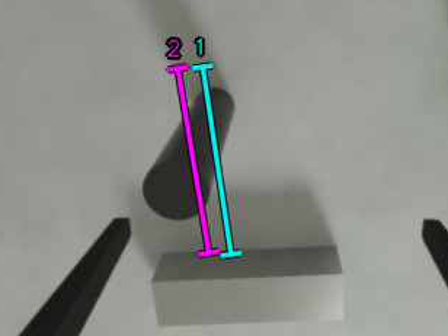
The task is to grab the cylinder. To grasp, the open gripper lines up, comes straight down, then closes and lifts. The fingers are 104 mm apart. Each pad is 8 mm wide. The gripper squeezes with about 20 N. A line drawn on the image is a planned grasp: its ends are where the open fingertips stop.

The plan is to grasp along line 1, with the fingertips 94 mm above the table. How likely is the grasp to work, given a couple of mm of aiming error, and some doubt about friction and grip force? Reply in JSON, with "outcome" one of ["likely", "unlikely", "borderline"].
{"outcome": "unlikely"}
